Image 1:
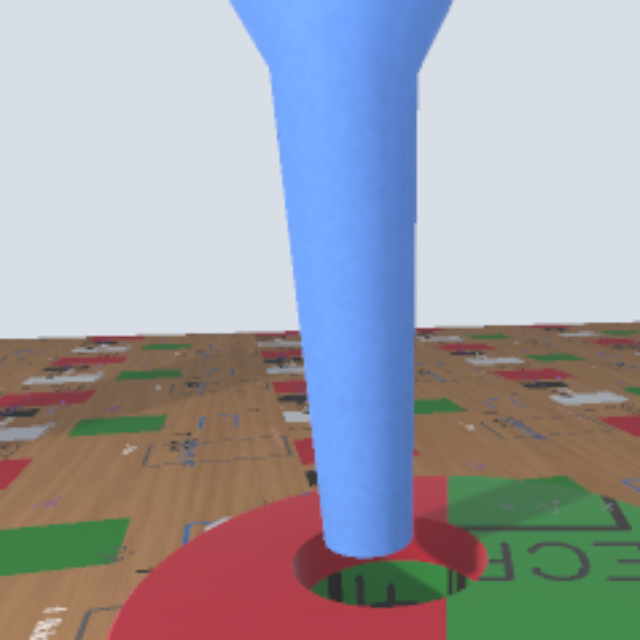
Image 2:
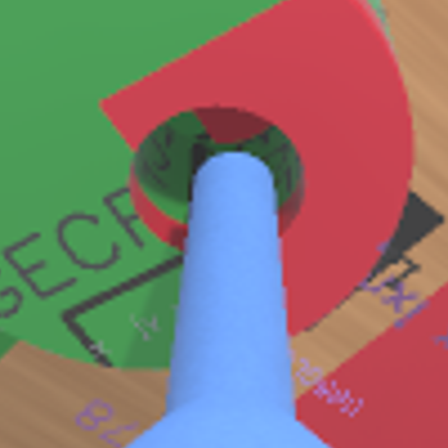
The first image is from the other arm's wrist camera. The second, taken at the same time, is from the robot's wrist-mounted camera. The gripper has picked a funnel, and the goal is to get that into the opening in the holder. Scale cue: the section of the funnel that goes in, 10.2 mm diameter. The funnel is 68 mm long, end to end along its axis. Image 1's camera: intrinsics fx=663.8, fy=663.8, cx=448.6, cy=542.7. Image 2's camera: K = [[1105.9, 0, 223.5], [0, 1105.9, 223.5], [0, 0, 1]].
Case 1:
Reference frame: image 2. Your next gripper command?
It's lined up and straight, so guide it straight in.
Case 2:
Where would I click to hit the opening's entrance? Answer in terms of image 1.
(391, 556)
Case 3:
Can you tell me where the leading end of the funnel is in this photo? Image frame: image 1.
(368, 537)
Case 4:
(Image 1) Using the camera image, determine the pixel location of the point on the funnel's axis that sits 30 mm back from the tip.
(349, 171)
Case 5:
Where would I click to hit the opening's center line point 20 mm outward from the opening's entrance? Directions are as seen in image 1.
(381, 338)
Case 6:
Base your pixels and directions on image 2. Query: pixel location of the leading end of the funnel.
(233, 186)
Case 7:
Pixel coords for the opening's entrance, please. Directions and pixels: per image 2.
(217, 185)
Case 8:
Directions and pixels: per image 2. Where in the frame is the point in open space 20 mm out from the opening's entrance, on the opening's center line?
(213, 303)
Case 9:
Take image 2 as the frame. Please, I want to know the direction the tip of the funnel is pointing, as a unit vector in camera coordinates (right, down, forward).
[0.02, -0.56, 0.83]
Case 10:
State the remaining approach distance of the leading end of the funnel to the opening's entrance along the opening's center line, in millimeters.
2.0 mm
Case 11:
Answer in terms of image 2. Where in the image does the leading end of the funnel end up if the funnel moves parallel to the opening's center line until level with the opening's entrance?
(233, 176)
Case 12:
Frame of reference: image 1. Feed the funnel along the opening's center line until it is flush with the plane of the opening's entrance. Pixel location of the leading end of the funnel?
(369, 556)
